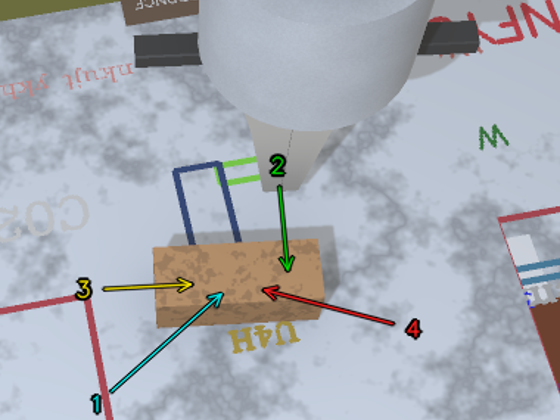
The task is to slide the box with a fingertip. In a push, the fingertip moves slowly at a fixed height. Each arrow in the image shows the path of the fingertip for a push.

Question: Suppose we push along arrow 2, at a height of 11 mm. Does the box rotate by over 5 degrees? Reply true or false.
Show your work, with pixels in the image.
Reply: The push goes from [279, 186] to [287, 269].
In the image, it goes mostly down.
The center of mass is at [236, 283].
The push's line passes right of the center of mass.
Pushing down, right of the center of mass, turns it clockwise.
Answer: true
